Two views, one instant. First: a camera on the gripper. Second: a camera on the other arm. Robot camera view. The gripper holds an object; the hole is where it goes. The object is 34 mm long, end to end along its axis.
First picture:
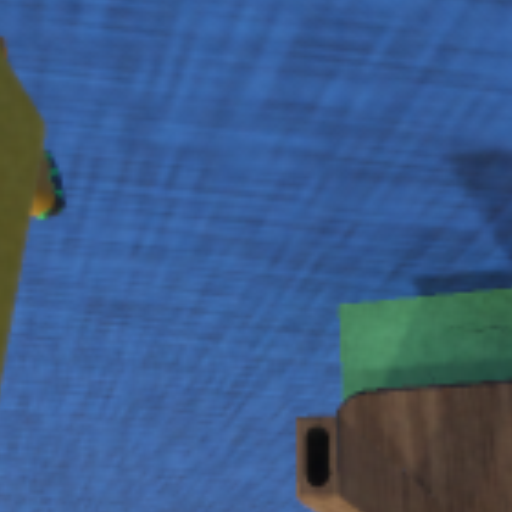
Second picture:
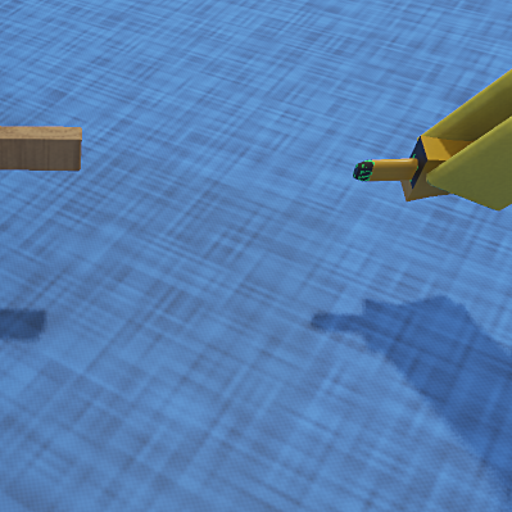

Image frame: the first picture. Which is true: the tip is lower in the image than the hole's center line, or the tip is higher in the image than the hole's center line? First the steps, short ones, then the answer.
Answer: Tip at [53, 191], hole at [317, 456]
Gap along the axis ≈ 60.7 mm
Pushed straight in, it lands at [304, 401]
Its miss has a component of 55.7 px up in the image
Scale that way ≈ 9.4 px/mm
Offset = 55.7 / 9.4 = 5.9 mm
So: higher
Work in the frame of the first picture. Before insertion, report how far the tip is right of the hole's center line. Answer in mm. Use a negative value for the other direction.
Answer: -0.9
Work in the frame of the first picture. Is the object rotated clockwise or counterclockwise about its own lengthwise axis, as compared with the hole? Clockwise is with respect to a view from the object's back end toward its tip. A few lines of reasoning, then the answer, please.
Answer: Across its tip, its midline runs from [44, 195] to [62, 188]
Matched to the hole, that would run from [44, 193] to [63, 190]
So it's rolled about 14° counterclockwise
So: counterclockwise
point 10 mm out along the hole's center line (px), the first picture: [286, 432]
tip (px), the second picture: [355, 171]
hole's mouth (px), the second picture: [81, 149]
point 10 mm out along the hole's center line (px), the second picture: [126, 149]
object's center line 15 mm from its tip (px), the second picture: [428, 169]
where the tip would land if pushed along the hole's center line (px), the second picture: [80, 166]
